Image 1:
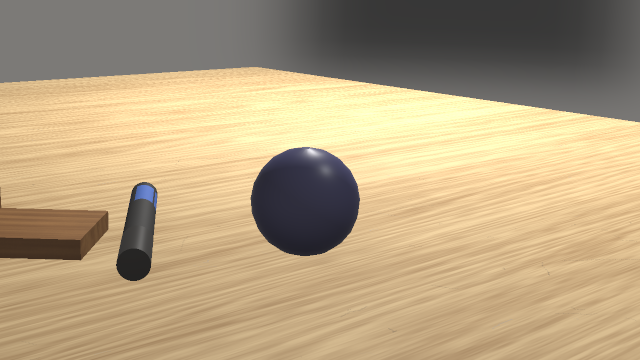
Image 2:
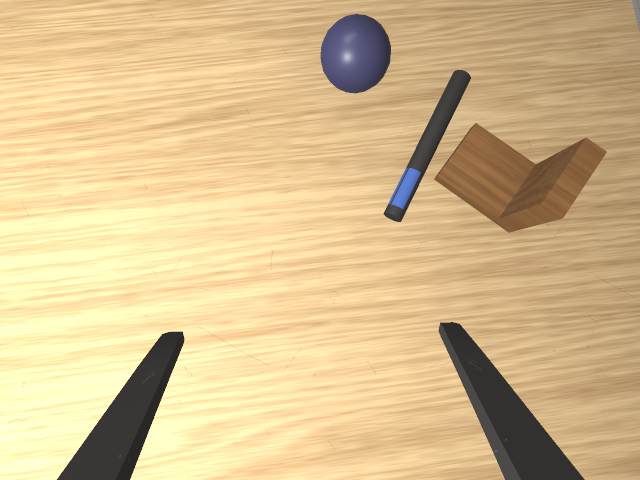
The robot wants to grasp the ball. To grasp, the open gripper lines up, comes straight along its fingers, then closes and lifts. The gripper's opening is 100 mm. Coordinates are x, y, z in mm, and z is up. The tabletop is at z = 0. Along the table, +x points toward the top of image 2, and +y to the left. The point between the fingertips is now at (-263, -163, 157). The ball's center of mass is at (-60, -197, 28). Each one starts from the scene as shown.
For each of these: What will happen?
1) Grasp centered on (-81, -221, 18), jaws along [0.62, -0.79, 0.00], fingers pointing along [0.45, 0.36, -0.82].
The fingers miss it, and close on air.
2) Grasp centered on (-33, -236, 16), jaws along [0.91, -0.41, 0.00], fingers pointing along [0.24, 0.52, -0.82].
A finger hits the ball on the way in.
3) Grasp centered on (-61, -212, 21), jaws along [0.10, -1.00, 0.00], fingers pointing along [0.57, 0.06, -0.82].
It's held firmly, and lifts cleanly.
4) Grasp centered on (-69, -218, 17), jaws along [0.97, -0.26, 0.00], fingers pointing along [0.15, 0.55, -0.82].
A finger catches its edge, and pushes it aside.
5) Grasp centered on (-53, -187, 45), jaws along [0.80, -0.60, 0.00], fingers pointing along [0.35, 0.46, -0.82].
It slips out of the fingers as they lift.
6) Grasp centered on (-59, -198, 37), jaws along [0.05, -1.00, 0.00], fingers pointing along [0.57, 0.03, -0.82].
It's held firmly, and lifts cleanly.
